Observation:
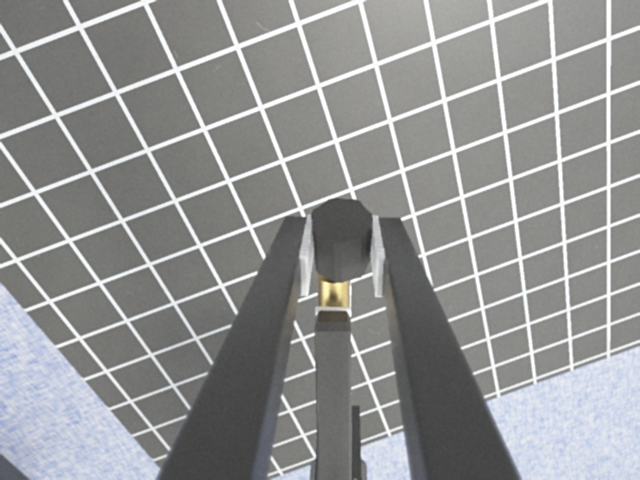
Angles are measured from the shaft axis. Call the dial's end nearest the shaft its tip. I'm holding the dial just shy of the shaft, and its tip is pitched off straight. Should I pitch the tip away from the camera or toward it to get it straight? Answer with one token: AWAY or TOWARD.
TOWARD

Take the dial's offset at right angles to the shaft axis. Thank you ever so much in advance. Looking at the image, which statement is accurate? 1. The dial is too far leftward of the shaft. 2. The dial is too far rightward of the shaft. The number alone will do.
2

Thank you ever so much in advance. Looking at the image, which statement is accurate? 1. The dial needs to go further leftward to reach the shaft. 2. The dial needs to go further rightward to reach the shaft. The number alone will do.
1
